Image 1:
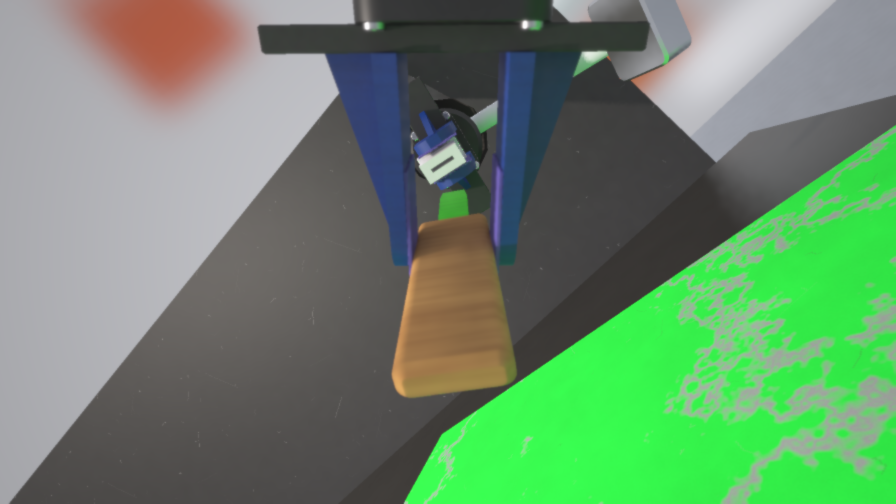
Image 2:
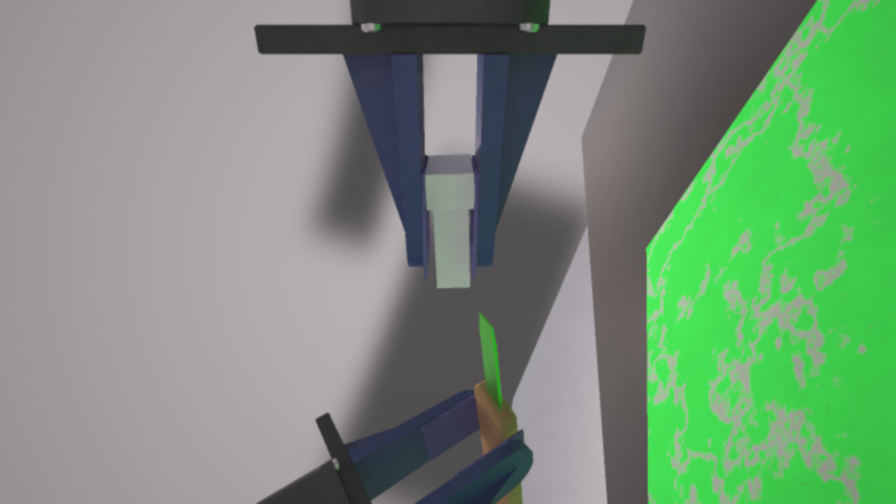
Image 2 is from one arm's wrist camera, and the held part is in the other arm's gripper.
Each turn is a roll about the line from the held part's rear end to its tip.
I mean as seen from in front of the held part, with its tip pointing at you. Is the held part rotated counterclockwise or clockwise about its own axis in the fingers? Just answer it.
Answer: Clockwise
